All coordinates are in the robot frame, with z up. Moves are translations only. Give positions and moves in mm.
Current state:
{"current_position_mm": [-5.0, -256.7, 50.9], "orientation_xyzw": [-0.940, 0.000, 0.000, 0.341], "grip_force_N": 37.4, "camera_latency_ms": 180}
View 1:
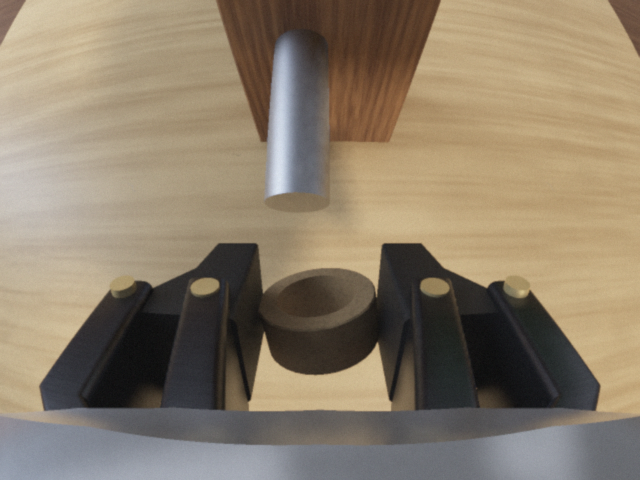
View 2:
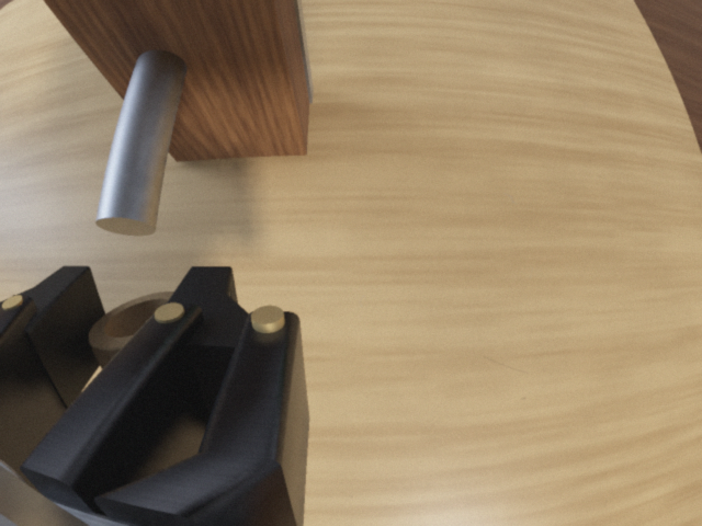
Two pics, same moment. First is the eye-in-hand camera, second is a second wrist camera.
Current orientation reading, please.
[-0.940, 0.000, 0.000, 0.341]
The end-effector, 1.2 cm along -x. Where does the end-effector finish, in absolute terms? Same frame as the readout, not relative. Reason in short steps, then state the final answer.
Now at [-5.0, -256.7, 50.9]
Move by [-12.0, 0.0, 0.0]
x: -5.0 - 12.0 = -17.0
y: -256.7 + 0.0 = -256.7
z: 50.9 + 0.0 = 50.9
So: [-17.0, -256.7, 50.9]
